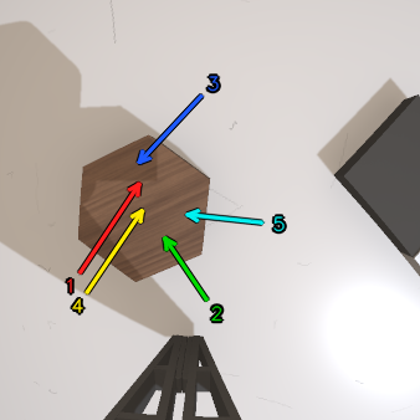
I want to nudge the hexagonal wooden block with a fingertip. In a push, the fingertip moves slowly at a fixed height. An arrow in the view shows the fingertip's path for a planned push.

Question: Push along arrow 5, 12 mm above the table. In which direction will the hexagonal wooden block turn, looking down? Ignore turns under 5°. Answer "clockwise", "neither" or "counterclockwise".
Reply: neither
